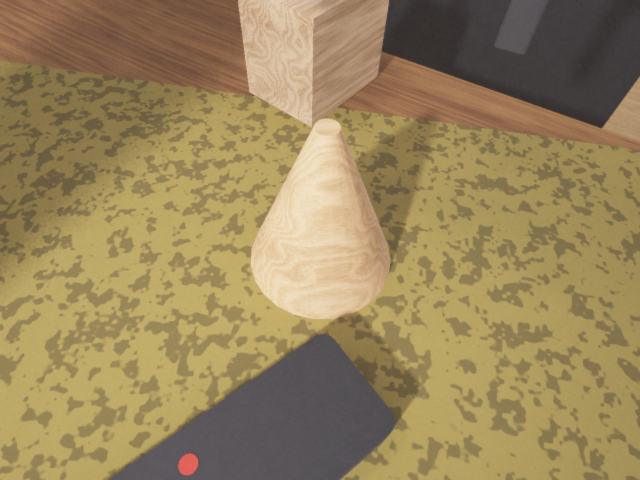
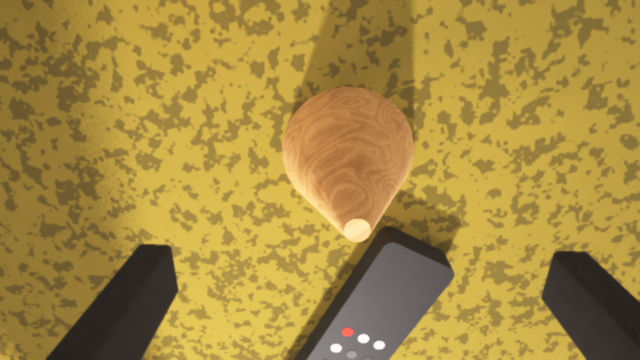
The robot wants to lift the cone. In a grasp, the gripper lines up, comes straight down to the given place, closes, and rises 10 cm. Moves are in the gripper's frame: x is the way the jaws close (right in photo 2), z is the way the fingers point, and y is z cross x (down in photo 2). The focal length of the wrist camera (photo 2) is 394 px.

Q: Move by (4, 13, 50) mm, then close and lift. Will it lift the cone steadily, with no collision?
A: Yes

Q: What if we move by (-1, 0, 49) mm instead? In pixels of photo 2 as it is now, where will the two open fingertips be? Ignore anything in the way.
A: (219, 191) and (477, 195)

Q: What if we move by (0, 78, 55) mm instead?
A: (240, 333) and (448, 337)
